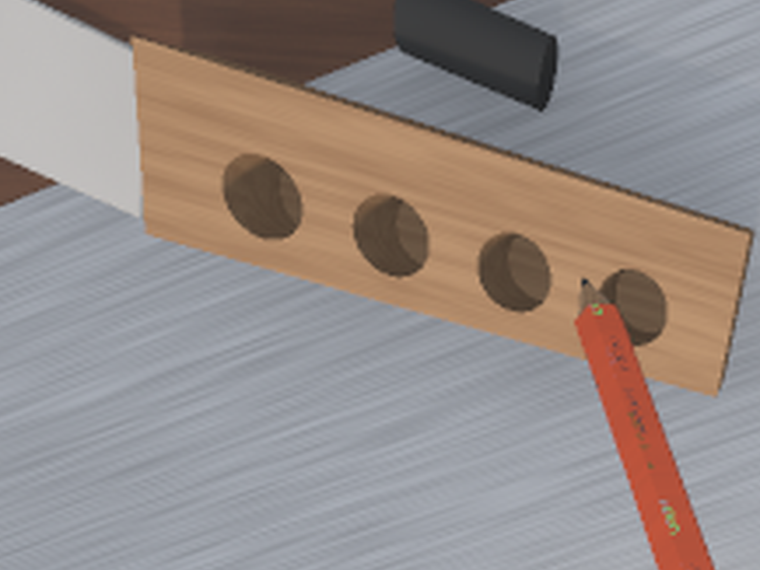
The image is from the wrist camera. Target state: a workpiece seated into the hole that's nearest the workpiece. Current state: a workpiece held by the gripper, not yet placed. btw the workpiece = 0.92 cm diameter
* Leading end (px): (584, 279)
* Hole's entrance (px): (632, 308)
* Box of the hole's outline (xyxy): [596, 269, 667, 345]
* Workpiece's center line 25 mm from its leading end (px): (617, 373)
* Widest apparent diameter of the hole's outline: 79 px
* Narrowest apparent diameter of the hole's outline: 69 px
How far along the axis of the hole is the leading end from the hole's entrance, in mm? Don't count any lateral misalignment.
Hard to tell when looking along the axis: probably 12 to 36 mm. A side view would help.
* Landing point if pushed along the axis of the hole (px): (609, 269)
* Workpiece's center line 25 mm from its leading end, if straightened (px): (554, 291)
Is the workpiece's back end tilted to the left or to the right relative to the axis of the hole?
Right
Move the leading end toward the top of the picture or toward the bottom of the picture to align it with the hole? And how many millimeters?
7.5 mm down
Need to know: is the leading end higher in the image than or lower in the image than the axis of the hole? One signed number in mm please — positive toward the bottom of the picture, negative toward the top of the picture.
-7.5
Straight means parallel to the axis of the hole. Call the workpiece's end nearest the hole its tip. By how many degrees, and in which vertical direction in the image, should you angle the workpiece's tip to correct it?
32.5° down
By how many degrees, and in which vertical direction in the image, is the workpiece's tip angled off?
32.5° up
